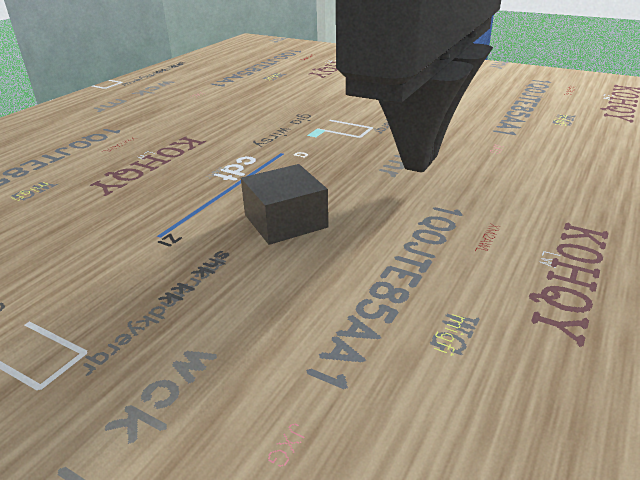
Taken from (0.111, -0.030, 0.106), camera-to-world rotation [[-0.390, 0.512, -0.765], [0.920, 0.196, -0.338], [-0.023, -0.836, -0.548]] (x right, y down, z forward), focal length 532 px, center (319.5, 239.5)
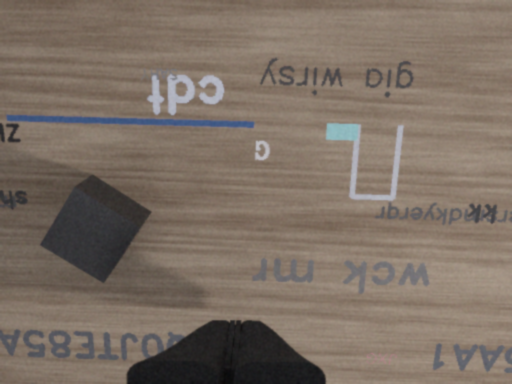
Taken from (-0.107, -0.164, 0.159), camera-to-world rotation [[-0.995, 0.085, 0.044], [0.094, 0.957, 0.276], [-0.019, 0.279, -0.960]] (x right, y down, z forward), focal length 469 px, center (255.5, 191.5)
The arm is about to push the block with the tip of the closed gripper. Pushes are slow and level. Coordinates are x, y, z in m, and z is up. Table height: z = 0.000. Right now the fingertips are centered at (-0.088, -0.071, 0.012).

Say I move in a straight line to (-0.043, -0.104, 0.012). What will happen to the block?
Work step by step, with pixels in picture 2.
The push goes from (236, 329) to (94, 256).
In picture 2, it goes mostly left.
The center of mass is at (98, 227). Projected to the push's height, it's at (94, 231).
The push's line passes below the center of mass.
Pushing left, below the center of mass, turns it clockwise.
Answer: It slides, and turns clockwise by about 50° (seen from above).

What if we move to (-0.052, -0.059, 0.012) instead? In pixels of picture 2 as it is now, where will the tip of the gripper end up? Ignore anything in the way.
(142, 366)

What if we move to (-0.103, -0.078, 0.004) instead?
(276, 298)
